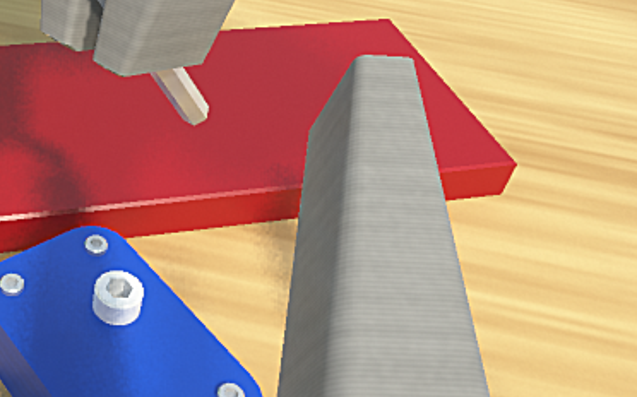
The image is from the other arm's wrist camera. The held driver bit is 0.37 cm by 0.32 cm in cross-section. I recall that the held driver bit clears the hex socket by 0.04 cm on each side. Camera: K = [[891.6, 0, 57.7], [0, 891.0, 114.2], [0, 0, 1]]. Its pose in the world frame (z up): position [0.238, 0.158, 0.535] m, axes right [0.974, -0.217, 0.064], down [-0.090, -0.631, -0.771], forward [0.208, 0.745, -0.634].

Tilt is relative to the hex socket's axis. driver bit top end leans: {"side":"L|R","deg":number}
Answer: {"side":"L","deg":25}
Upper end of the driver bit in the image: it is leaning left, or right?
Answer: left
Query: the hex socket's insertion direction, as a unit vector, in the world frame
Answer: [0.00, 0.00, -1.00]
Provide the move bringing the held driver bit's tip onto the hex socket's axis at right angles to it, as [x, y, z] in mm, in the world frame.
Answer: [-4.8, 4.1, 0.0]
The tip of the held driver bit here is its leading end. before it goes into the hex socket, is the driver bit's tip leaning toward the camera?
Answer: no
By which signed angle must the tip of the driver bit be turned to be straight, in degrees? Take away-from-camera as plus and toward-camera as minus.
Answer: -25°
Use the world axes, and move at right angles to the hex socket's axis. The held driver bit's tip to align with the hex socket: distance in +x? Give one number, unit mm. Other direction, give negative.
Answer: -4.8
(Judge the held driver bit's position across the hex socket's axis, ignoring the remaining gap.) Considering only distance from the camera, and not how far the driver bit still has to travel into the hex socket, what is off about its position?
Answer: It is too close to the camera
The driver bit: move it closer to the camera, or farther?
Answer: Farther
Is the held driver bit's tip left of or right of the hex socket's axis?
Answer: right
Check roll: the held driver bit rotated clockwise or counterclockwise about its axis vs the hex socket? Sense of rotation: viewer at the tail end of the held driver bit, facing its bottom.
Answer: counterclockwise
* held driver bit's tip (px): (196, 113)
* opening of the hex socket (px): (119, 287)
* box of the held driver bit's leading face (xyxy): [183, 102, 208, 125]
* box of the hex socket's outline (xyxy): [105, 278, 132, 297]
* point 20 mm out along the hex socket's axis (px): (134, 198)
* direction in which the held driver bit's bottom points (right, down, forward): [0.44, 0.47, 0.76]
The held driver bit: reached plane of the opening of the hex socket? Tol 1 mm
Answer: no
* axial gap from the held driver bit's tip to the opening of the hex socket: 38.5 mm
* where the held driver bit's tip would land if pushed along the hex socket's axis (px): (156, 304)
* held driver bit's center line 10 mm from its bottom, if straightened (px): (209, 50)
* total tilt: 35°
